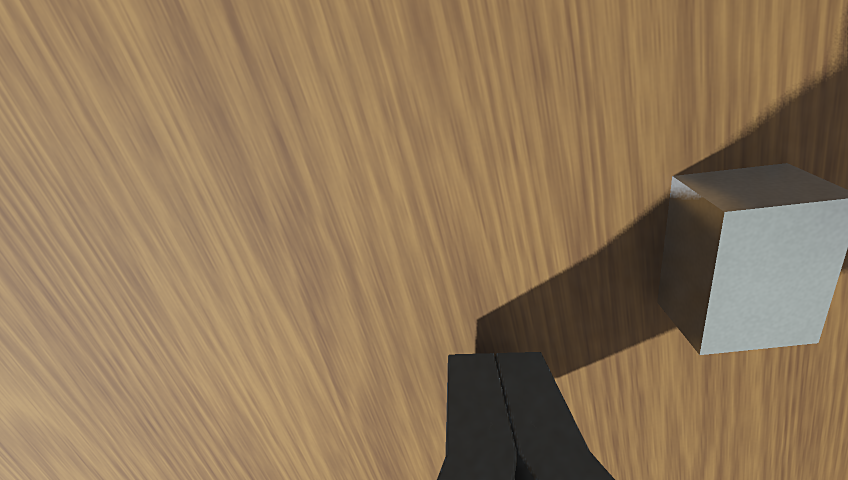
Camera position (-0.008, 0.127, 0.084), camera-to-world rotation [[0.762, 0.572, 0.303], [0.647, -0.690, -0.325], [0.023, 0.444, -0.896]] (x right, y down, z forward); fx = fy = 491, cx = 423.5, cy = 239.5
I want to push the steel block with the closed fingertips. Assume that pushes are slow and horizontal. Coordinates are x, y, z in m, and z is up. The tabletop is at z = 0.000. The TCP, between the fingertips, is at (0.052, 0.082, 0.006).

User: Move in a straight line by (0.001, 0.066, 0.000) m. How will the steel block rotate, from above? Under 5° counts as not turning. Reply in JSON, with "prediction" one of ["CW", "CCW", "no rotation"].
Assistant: {"prediction": "CW"}

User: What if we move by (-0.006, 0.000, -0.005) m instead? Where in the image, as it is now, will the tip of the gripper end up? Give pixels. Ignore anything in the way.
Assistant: (467, 356)
